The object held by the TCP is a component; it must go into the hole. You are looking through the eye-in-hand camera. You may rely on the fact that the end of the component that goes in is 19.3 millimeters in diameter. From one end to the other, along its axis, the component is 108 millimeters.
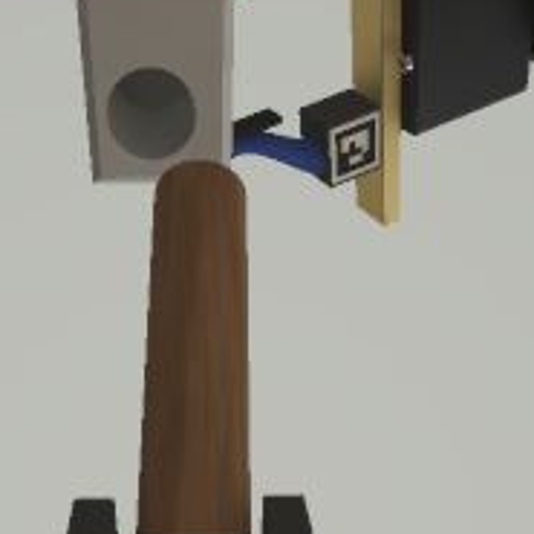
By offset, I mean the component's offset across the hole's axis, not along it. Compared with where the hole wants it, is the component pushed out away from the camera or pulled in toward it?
Pushed out
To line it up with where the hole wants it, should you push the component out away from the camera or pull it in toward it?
Pull in
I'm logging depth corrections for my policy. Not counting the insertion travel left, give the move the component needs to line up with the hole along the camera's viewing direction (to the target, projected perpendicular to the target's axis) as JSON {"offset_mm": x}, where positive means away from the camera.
{"offset_mm": -8.2}
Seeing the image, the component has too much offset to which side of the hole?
The right
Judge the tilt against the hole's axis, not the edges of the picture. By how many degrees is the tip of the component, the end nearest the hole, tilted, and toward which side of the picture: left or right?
3° to the right
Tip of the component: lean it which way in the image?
Left
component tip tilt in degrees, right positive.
3
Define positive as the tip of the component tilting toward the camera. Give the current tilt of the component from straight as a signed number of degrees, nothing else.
16
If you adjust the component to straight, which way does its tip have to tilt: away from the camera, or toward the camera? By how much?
Away from the camera, 16 degrees
